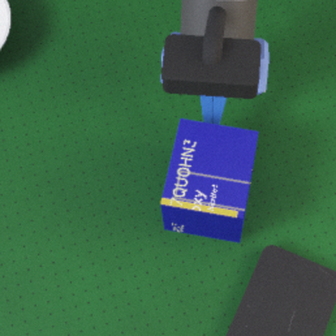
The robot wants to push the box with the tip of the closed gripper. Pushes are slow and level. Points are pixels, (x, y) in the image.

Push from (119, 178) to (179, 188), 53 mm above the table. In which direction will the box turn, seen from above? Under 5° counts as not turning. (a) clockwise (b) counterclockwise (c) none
b
